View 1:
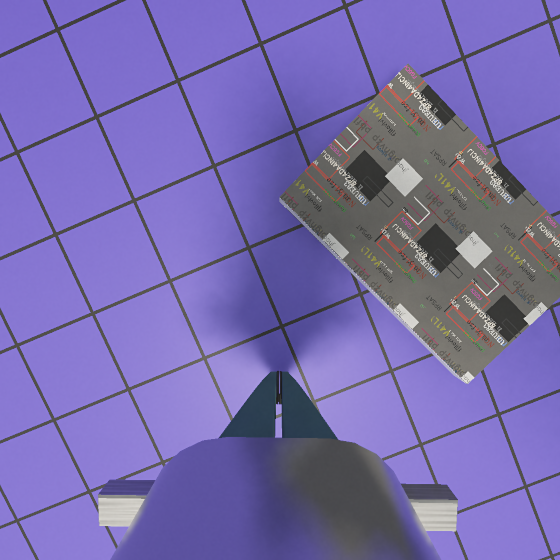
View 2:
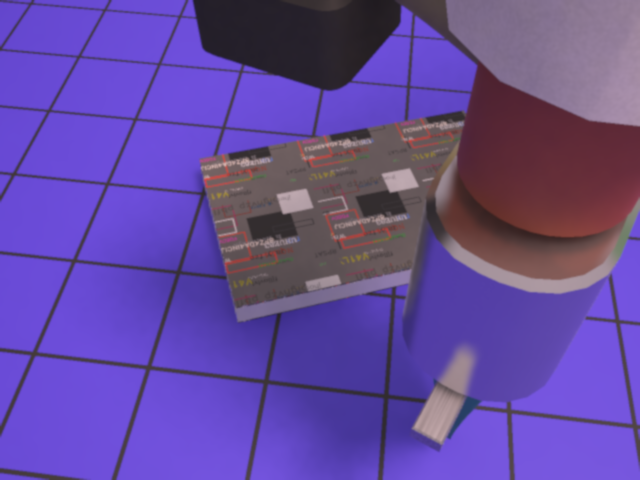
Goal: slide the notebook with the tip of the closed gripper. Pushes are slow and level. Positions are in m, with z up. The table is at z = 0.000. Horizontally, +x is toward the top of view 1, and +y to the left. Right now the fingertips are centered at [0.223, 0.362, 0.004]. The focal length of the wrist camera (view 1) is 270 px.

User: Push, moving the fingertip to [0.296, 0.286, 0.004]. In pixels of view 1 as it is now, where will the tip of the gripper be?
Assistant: [412, 250]

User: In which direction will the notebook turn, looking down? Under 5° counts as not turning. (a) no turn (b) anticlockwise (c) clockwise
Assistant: a

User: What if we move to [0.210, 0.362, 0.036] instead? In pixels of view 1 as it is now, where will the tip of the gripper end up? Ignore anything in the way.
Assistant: [278, 429]
